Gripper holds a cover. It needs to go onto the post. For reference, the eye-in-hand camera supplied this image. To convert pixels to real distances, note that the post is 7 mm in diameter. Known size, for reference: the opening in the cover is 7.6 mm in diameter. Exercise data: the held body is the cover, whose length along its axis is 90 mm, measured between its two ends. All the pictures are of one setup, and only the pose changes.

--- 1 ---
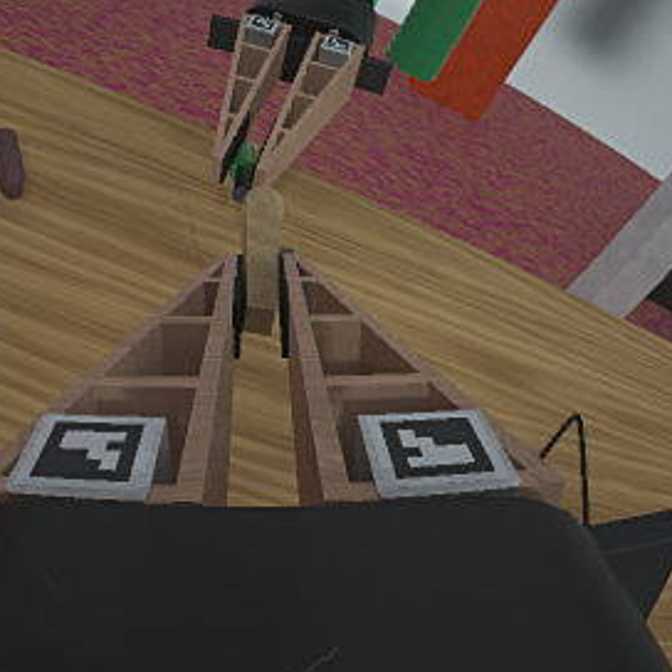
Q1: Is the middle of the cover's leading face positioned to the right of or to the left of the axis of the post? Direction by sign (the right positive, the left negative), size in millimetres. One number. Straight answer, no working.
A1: 8.6

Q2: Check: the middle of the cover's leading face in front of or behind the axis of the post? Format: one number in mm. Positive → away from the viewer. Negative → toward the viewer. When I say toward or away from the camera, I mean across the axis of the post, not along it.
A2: 0.6

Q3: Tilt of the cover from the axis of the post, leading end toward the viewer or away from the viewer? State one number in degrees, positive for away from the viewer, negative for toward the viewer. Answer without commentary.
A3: 0
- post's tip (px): [241, 195]
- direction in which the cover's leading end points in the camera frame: [-0.02, -0.41, 0.91]

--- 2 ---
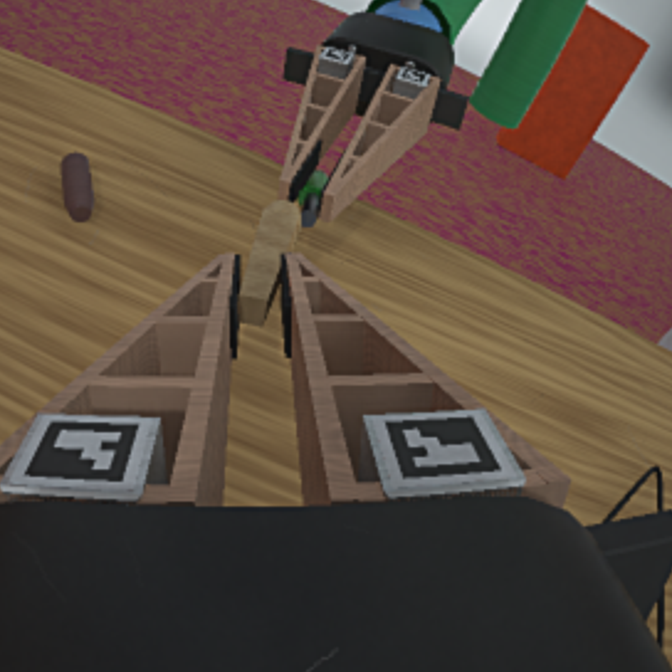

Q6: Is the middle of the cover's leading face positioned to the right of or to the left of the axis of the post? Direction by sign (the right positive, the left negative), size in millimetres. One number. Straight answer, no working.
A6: -9.3

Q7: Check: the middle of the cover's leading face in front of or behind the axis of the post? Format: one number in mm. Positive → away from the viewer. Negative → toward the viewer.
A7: 2.8
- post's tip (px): [307, 219]
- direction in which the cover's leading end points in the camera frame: [0.08, -0.32, 0.95]

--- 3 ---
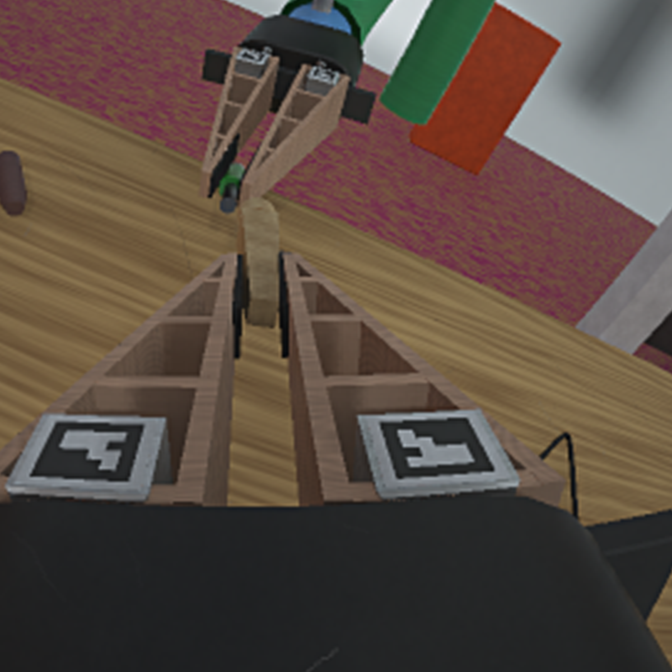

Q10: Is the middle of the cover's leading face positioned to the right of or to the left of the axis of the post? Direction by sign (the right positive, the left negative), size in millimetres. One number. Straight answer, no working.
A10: 12.3

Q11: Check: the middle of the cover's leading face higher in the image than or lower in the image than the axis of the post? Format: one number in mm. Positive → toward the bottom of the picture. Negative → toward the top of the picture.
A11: -1.1

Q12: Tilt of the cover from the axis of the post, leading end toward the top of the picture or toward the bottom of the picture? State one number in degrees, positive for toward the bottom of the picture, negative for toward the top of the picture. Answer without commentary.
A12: -1
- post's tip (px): [227, 205]
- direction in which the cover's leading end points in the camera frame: [-0.06, -0.33, 0.94]

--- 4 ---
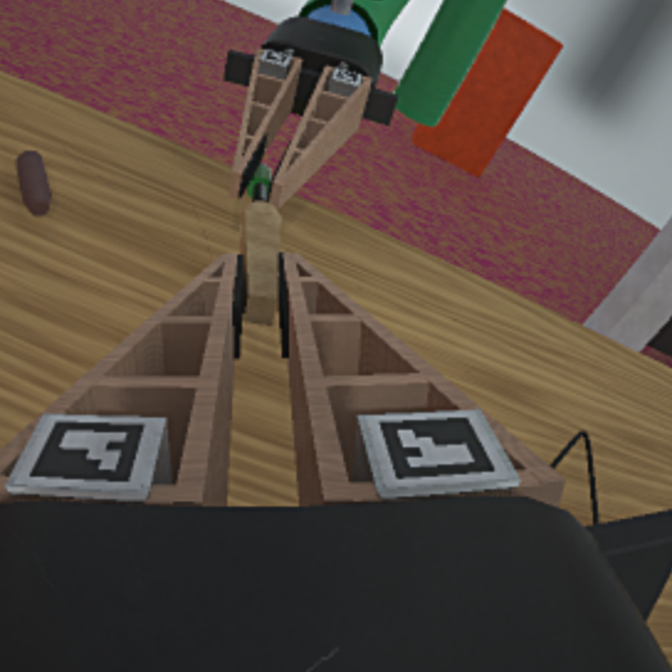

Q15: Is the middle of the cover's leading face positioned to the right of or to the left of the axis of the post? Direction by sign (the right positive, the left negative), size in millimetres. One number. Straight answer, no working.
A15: 0.0

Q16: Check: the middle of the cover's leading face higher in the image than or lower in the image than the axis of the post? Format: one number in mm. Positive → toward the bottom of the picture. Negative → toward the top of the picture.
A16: 0.0

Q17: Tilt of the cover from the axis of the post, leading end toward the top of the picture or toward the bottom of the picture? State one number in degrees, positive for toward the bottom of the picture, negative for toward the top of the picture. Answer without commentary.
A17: 0
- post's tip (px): [259, 205]
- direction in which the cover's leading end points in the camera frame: [-0.04, -0.31, 0.95]

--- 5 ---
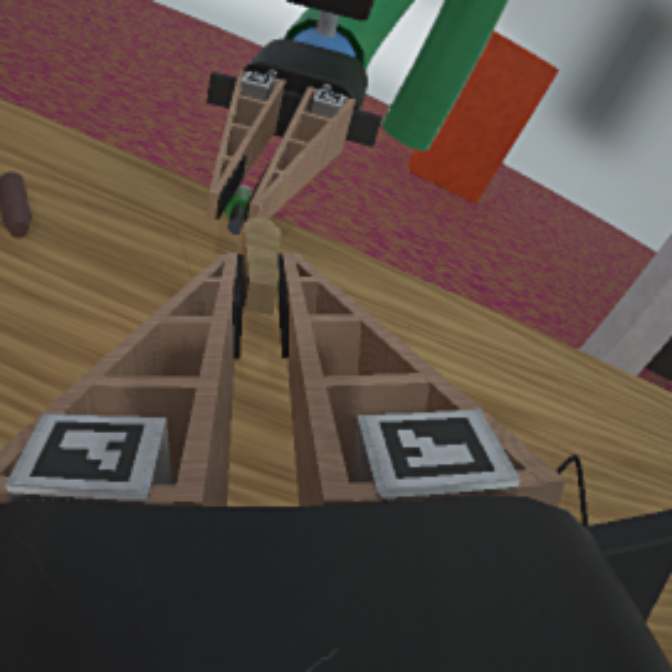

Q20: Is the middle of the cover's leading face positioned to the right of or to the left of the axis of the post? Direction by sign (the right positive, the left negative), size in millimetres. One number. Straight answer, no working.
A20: 9.6

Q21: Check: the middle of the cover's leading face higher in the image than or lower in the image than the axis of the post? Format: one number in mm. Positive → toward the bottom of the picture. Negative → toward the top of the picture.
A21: -0.3

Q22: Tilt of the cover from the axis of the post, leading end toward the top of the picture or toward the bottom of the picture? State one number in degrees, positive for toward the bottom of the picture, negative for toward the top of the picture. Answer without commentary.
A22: 3
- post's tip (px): [236, 226]
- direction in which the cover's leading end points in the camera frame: [-0.05, -0.21, 0.98]
